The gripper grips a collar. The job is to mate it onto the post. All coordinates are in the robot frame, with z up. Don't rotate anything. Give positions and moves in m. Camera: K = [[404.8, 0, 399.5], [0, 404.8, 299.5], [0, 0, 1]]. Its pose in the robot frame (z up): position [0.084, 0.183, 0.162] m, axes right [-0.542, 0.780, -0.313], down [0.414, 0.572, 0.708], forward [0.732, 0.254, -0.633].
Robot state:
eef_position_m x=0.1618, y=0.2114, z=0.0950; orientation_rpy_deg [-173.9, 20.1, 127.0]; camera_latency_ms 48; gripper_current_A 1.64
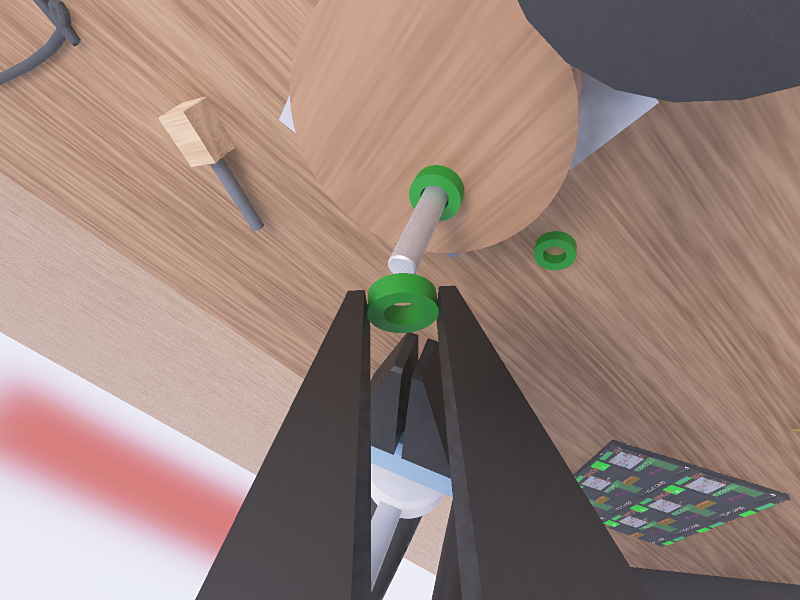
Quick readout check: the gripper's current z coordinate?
0.0950 m
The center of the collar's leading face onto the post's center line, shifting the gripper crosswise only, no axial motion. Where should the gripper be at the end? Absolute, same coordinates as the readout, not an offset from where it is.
x=0.1646, y=0.2090, z=0.0950
